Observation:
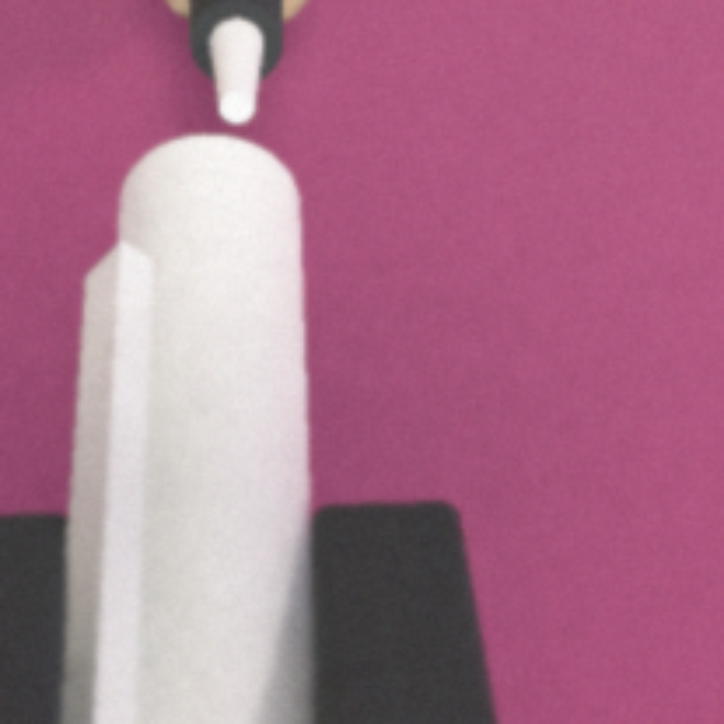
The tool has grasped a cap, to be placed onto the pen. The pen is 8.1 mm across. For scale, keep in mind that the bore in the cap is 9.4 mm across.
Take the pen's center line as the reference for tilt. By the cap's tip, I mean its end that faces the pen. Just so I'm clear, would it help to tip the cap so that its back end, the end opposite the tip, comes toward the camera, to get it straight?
Yes
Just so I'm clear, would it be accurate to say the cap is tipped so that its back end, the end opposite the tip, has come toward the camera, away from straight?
No
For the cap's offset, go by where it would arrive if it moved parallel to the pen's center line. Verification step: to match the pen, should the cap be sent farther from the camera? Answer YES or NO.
NO
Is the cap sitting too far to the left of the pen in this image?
Yes
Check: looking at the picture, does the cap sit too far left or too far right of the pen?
Too far left
